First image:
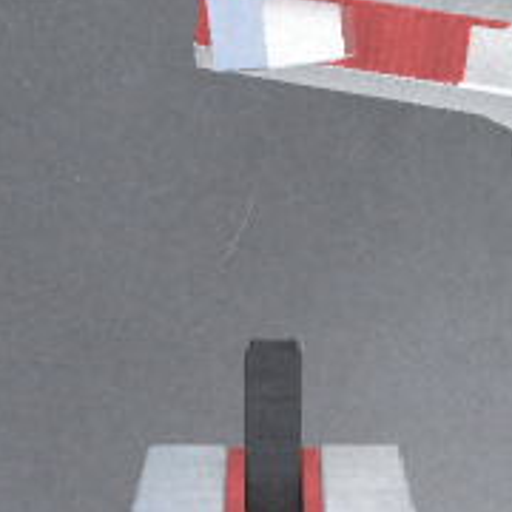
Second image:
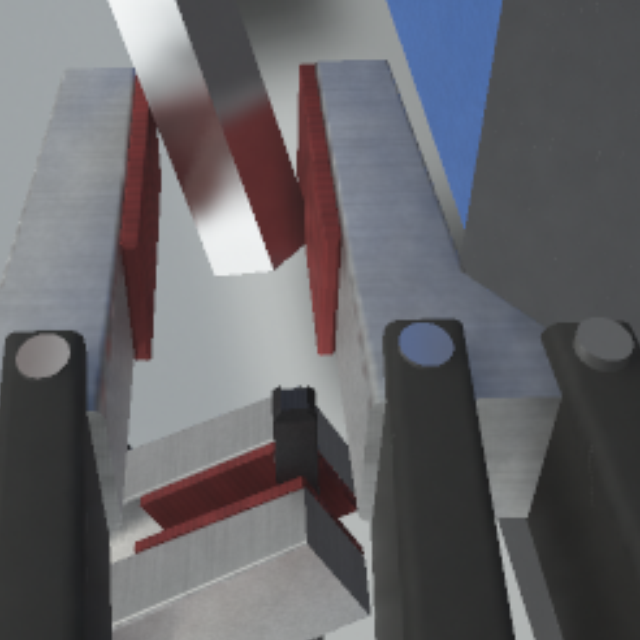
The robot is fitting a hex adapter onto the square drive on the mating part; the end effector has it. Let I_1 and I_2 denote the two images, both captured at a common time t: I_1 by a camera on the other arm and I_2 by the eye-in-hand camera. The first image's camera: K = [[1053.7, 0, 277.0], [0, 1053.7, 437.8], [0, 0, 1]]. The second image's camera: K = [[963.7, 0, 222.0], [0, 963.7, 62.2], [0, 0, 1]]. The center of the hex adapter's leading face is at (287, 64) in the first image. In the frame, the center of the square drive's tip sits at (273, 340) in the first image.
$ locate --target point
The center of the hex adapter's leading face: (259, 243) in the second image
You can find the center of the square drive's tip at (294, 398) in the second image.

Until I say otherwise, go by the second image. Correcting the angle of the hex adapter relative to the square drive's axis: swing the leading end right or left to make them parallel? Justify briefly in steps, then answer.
Leading end at (259, 243)
30 mm back along its center line: (183, 34)
If it were straight, that would be at (246, 34)
The difference has a component of 64.9 px left
At about 8.52 px/mm, that's 64.9 / 8.52 = 7.6 mm
Its back end leans asin(7.6 / 30) = 15° that way, so its leading end points right
Answer: Left
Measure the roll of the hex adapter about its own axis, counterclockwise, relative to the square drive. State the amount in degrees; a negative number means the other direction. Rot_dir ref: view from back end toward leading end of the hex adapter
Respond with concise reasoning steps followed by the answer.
Across its leading end, its midline runs from (210, 263) to (308, 223)
Matched to the square drive, that would run from (209, 256) to (310, 230)
So it's rolled about 15° counterclockwise
Answer: +15
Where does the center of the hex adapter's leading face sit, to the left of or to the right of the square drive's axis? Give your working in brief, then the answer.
Leading end at (259, 243), square drive at (294, 398)
Gap along the axis ≈ 29.3 mm
Pushed straight on, it lands at (269, 407)
Its miss has a component of 24.7 px left
Scale that way ≈ 6.96 px/mm
Offset = 24.7 / 6.96 = 3.5 mm
Answer: Left
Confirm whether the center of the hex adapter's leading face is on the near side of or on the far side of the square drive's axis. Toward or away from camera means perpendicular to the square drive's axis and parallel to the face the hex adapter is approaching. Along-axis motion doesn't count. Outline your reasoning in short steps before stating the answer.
The second image: leading end at (259, 243), square drive at (294, 398)
The first image: leading end at (287, 64), square drive at (273, 340)
Let g be the gap along the axis, d the offset away from the second image's camera, and s the offset to the right in the second image
s ≈ -3.6 mm
In the second image it looks 19.0 mm out along the axis: 0.69 g + 0.73 d + 0.01 s = 19.0
In the first image it looks 29.2 mm out along the axis: 1.0 g + 0.02 s = 29.2
Solving: g = 29.3 mm, d = -1.6 mm
Answer: Near side
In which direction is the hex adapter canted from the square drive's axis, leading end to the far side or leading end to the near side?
Near side
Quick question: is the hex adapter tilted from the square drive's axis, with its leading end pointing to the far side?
No
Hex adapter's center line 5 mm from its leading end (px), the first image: (281, 13)
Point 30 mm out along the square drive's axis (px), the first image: (272, 65)
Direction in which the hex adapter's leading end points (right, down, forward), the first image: [0.12, 0.92, 0.37]
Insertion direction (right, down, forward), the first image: [0.00, 0.99, 0.12]
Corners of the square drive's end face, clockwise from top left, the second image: (275, 385), (311, 384), (312, 412), (276, 413)
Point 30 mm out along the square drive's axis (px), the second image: (286, 230)
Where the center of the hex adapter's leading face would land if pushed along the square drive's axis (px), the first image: (287, 341)
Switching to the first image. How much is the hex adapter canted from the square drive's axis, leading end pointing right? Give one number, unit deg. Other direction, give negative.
+6
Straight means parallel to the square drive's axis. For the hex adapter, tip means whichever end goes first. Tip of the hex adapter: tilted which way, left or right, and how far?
6° to the right
